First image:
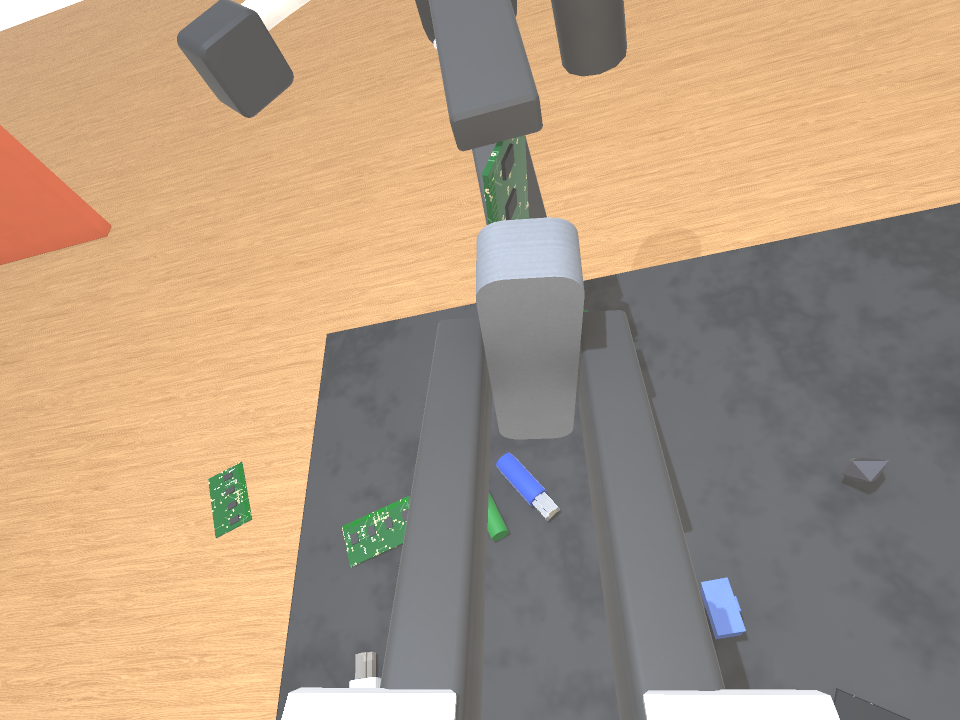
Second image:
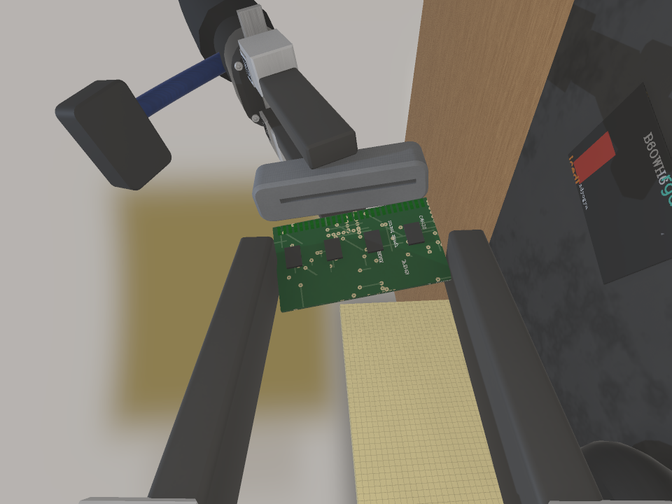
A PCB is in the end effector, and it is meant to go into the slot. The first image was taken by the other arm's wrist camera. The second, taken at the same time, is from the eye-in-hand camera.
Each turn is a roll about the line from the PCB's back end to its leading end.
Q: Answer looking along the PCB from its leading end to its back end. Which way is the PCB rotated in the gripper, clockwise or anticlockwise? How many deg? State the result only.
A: Clockwise, 3°
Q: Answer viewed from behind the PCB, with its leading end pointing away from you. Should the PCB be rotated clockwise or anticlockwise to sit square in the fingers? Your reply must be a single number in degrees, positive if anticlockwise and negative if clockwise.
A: -3
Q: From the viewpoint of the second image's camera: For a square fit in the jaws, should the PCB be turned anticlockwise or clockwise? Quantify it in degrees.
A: Clockwise, 3°
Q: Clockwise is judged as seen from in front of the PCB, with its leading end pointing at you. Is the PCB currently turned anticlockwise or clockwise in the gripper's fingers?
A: Clockwise
